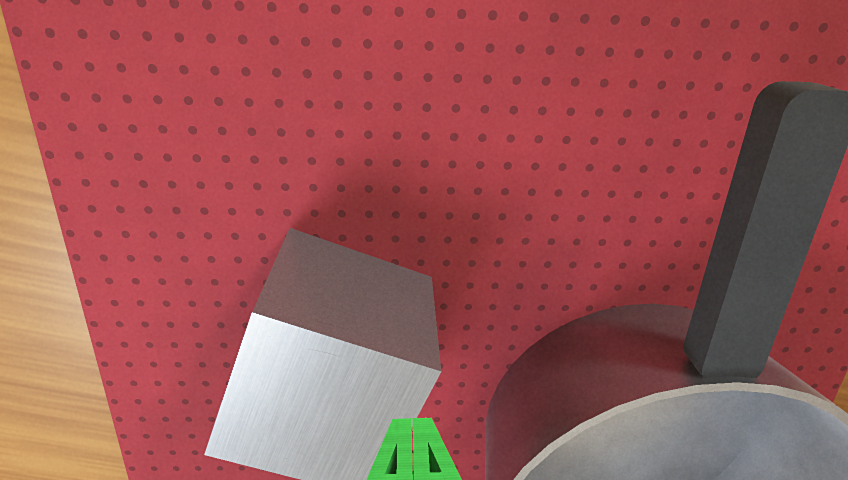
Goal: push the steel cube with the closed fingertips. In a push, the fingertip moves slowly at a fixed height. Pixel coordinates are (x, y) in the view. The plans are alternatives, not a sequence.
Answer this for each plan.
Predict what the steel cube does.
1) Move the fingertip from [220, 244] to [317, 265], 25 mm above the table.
It slides, and turns clockwise by about 30° (seen from above).
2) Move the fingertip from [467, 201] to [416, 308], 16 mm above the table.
It slides, and turns clockwise by about 15° (seen from above).
